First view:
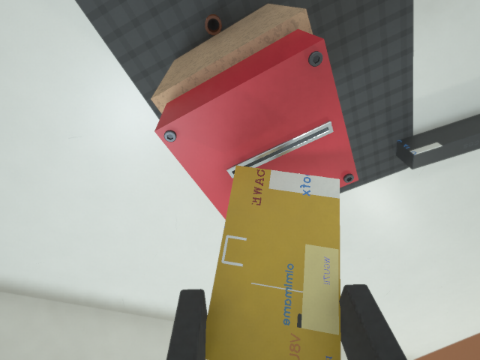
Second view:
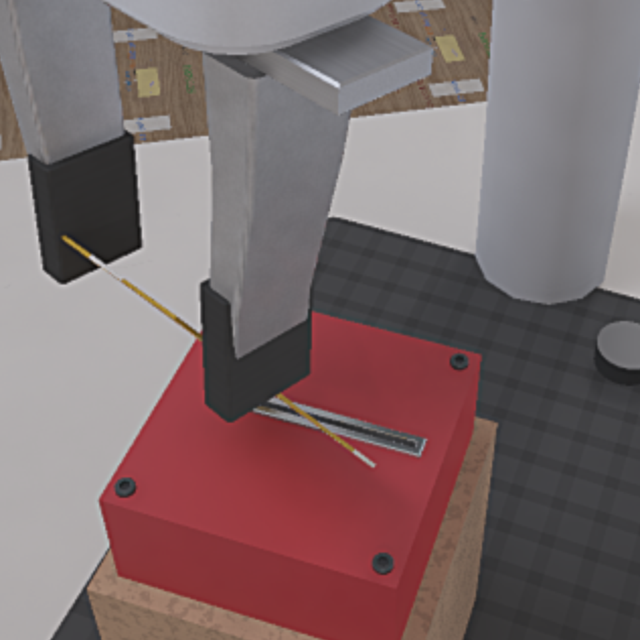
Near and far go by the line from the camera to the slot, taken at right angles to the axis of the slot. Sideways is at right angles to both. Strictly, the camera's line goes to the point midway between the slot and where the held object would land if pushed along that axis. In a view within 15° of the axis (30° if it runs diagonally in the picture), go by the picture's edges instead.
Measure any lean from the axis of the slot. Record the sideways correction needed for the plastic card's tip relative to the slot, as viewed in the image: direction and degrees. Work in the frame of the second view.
Left, 30.8°
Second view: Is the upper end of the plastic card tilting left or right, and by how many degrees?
Left, 30.8 degrees
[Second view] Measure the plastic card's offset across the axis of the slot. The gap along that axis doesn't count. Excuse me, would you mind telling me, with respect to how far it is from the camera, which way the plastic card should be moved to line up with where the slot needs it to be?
Farther from the camera
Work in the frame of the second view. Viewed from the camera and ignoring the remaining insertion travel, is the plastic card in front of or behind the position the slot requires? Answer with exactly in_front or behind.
in_front
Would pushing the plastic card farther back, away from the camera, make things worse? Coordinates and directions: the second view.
No
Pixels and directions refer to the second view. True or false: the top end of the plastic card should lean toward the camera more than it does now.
False
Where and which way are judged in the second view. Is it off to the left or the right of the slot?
left
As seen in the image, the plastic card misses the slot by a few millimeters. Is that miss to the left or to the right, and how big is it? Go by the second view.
To the left, 3.4 mm
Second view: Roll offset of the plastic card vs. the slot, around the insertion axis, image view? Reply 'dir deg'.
cw 26.5
